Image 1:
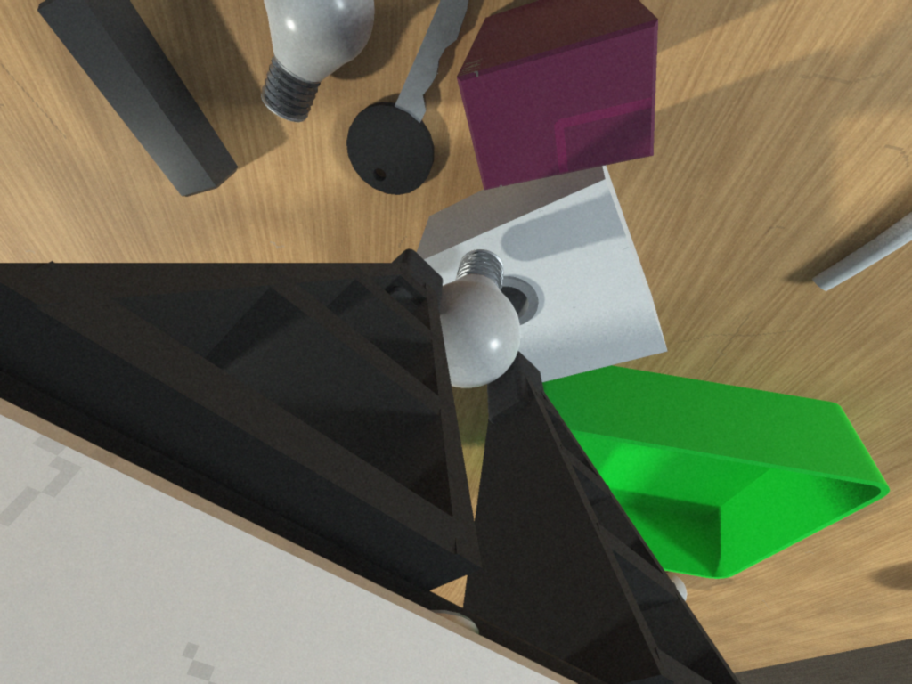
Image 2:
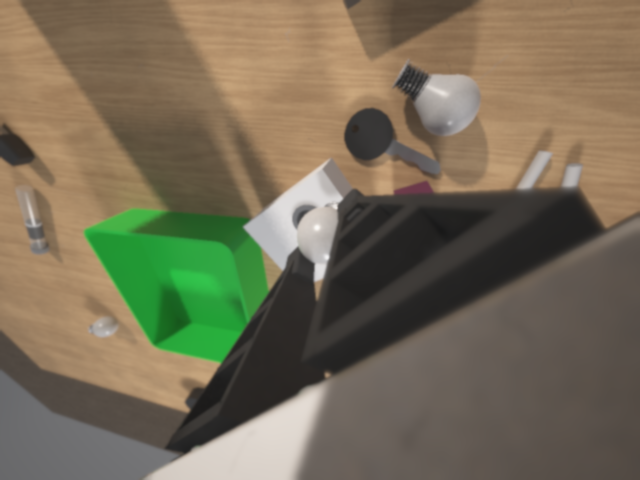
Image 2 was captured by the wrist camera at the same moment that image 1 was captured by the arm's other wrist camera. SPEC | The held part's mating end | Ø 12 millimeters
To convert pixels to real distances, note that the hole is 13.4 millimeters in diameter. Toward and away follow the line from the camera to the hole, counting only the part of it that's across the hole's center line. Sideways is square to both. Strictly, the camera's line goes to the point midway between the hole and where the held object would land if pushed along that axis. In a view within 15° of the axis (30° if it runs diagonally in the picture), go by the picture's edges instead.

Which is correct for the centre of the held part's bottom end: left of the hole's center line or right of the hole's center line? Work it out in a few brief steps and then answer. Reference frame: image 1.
Leading end at [482, 267], hole at [505, 304]
Gap along the axis ≈ 4.8 mm
Pushed straight in, it lands at [483, 257]
Its miss has a component of 27.3 px left
Scale that way ≈ 3.55 px/mm
Offset = 27.3 / 3.55 = 7.7 mm
Final answer: left
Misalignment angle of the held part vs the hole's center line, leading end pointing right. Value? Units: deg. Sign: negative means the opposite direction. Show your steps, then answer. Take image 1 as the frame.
Leading end at [482, 267]
30 mm back along its center line: [463, 345]
If it were straight, that would be at [468, 350]
The difference has a component of 5.2 px left
At about 4.69 px/mm, that's 5.2 / 4.69 = 1.1 mm
Its tail end leans asin(1.1 / 30) = 2° that way, so its leading end points right
Final answer: 2
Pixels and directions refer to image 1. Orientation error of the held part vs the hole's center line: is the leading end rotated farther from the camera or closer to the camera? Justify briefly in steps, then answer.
If it were straight, the held part would be seen about 36° from end-on
It's seen about 34° from end-on
Its tail end leans 36 - 34 = 2° closer to the camera, so its leading end points farther from the camera
Final answer: farther
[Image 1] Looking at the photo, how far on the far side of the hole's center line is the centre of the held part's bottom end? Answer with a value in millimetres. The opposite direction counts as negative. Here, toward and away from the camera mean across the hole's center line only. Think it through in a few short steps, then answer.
Image 1: leading end at [482, 267], hole at [505, 304]
Image 2: leading end at [334, 212], hole at [308, 221]
Let g be the gap along the axis, d the offset away from image 1's camera, and s the offset to the right in image 1
s ≈ -7.7 mm
In image 1 it looks -9.0 mm out along the axis: 0.65 g + 0.76 d + 0.04 s = -9.0
In image 2 it looks 8.8 mm across the axis (right is positive): -0.83 d + 0.55 s = 8.8
Solving: g = 5.0 mm, d = -15.7 mm
Final answer: -15.7
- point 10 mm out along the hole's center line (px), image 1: [503, 327]
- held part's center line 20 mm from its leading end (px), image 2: [328, 229]
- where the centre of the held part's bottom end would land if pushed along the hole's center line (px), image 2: [335, 208]
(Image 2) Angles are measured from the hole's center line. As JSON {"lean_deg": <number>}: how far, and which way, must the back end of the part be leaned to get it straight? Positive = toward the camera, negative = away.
{"lean_deg": -3}
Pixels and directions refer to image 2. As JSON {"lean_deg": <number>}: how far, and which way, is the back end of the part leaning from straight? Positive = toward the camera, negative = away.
{"lean_deg": 3}
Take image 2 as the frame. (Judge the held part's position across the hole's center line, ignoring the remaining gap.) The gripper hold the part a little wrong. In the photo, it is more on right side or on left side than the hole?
Right side
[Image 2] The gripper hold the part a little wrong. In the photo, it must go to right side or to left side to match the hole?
Left side
